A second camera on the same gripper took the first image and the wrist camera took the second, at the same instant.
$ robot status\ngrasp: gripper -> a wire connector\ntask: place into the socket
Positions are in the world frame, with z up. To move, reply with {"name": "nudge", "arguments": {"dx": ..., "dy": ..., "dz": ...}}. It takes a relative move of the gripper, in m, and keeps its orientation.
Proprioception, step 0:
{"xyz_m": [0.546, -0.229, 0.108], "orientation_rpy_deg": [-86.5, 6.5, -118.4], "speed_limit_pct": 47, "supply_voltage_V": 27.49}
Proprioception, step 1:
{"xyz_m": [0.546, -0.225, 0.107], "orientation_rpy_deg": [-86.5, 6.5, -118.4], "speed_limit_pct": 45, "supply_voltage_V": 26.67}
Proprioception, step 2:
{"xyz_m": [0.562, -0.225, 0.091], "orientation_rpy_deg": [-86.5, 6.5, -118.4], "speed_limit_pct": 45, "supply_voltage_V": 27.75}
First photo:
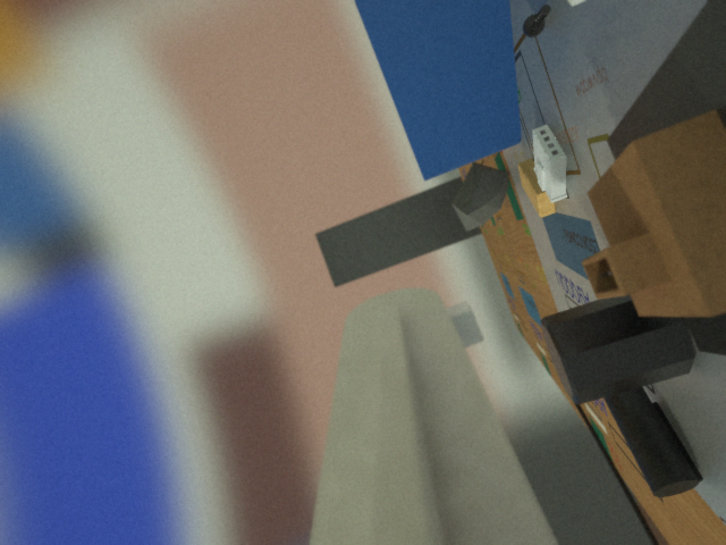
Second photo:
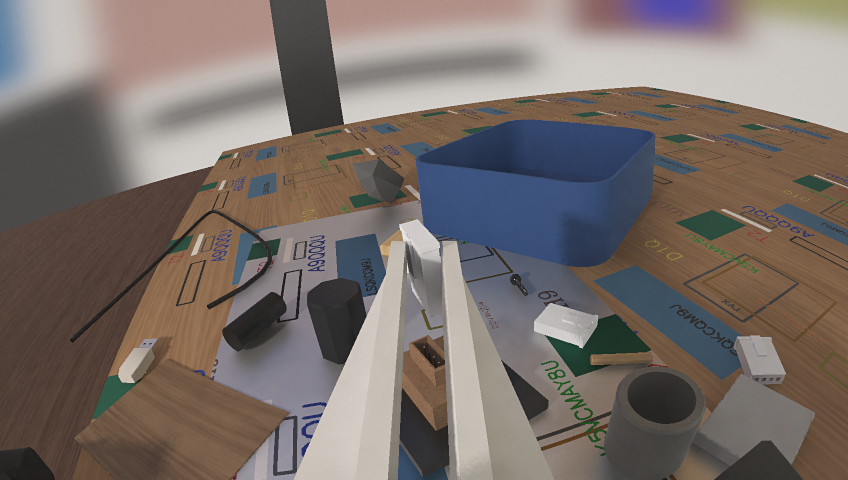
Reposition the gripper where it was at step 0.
{"name": "nudge", "arguments": {"dx": -0.016, "dy": -0.004, "dz": 0.017}}
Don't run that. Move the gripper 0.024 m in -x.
{"name": "nudge", "arguments": {"dx": -0.024, "dy": 0.000, "dz": 0.000}}
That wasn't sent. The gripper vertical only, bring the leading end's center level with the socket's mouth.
{"name": "nudge", "arguments": {"dx": 0.000, "dy": 0.000, "dz": -0.028}}
